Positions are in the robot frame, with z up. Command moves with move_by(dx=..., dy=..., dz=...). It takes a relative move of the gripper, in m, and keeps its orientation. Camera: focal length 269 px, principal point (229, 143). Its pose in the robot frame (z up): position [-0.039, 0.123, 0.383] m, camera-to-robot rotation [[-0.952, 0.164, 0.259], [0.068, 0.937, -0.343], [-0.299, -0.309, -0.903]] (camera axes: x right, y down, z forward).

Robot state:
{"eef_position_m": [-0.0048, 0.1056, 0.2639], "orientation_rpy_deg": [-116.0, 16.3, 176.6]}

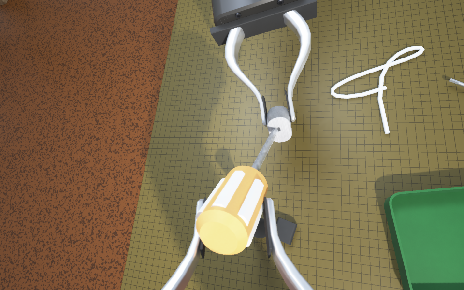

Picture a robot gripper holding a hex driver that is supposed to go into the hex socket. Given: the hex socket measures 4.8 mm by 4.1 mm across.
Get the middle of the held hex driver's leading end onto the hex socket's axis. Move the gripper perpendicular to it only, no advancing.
move_by(dx=-0.0014, dy=0.0000, dz=0.0000)
